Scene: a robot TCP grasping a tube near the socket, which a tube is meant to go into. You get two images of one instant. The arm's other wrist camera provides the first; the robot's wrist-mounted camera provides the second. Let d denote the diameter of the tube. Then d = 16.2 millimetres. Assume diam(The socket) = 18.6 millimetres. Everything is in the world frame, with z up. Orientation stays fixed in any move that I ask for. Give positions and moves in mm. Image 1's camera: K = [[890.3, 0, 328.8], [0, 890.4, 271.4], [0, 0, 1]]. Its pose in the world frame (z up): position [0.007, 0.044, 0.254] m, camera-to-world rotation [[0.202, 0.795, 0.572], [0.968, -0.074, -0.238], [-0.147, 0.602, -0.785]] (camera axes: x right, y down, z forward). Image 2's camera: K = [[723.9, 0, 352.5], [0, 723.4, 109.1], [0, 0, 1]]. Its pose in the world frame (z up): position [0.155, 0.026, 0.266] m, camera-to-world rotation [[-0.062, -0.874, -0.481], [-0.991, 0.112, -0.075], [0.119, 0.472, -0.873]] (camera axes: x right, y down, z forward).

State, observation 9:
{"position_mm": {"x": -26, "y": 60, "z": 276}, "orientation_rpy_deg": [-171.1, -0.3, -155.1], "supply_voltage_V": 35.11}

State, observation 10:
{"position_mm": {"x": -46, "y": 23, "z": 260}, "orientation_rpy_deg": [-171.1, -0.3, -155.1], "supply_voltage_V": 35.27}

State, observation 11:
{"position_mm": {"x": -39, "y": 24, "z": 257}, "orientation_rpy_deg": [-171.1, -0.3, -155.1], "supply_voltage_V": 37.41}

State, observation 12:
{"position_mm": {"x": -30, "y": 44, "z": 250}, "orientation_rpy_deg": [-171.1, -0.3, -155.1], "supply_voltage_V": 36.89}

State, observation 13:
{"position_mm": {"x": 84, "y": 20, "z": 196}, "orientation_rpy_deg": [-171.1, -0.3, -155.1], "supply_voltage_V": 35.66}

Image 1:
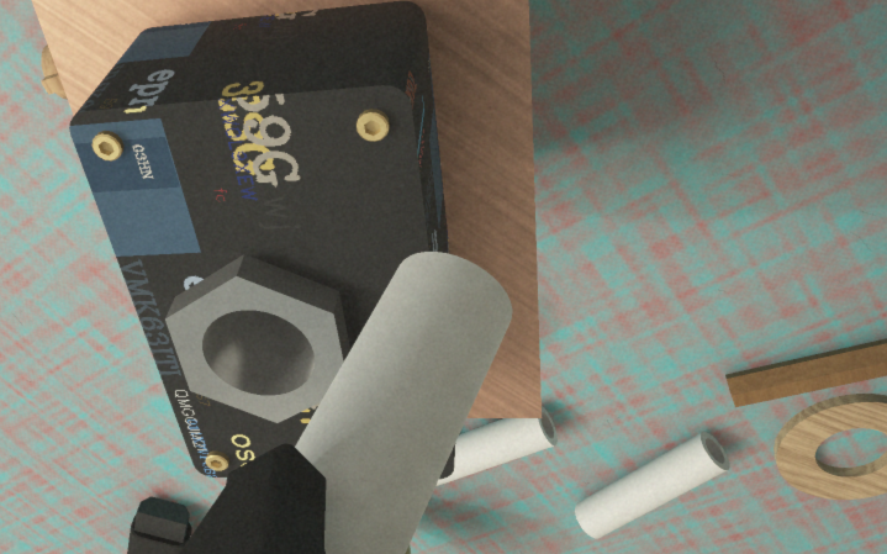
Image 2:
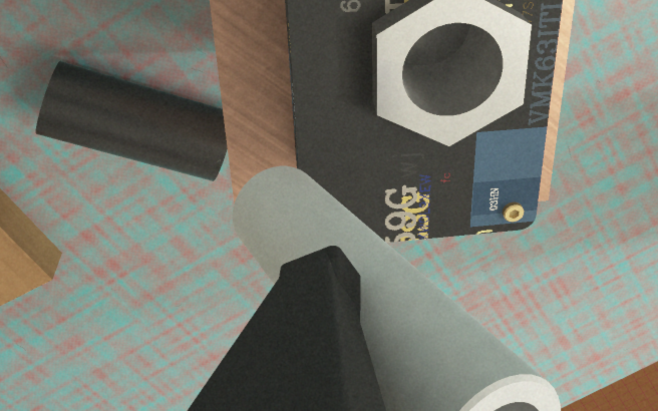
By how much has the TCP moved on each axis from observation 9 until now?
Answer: {"x": 110, "y": -40, "z": -80}

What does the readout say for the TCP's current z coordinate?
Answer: 196

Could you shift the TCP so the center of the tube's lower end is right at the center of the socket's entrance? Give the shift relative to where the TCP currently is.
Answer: {"x": 18, "y": -34, "z": -11}
